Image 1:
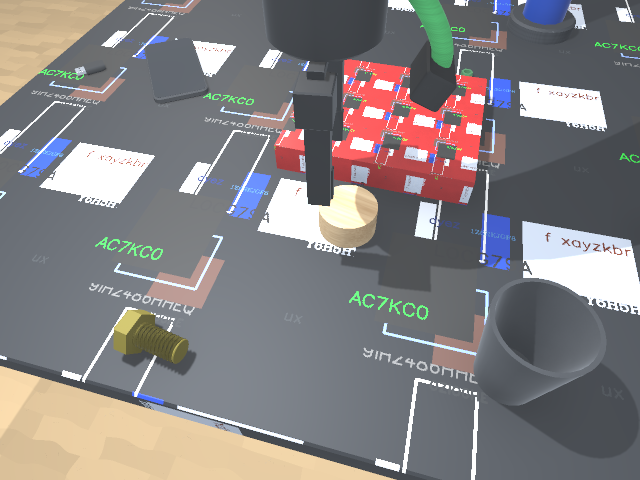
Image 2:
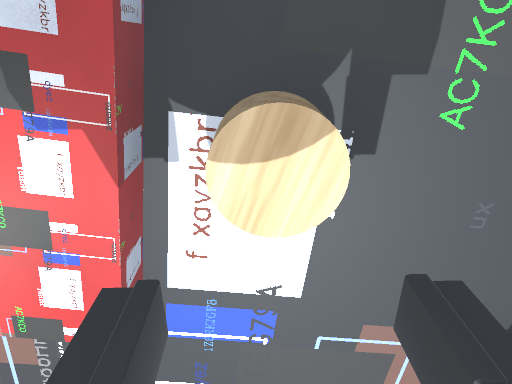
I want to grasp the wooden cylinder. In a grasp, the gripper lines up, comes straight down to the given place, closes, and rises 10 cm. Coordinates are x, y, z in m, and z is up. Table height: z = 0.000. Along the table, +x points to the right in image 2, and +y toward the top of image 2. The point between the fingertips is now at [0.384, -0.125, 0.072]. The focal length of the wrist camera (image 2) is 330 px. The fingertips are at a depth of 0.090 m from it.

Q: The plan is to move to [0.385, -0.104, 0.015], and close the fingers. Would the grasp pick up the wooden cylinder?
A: Yes
